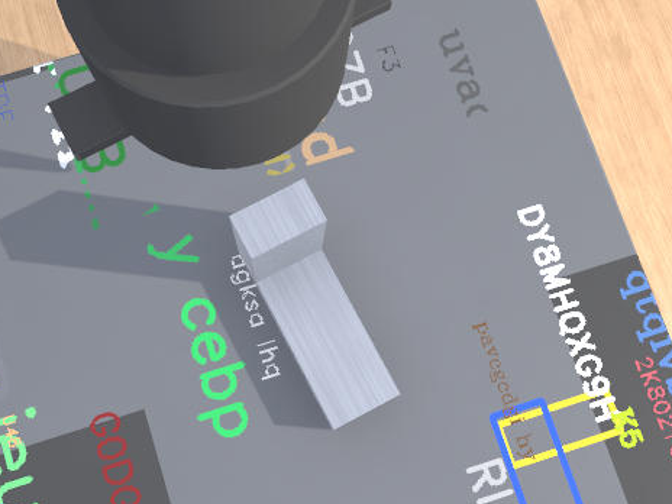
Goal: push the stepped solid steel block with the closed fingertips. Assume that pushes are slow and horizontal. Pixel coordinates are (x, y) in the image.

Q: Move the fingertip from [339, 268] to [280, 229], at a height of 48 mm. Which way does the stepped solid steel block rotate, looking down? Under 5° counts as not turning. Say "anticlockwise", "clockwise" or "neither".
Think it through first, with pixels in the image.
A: In the image, it goes mostly left.
The center of mass is at [302, 288]. Projected to the push's height, it's at [303, 278].
The push's line passes above the center of mass.
Pushing left, above the center of mass, turns it counterclockwise.
Answer: anticlockwise
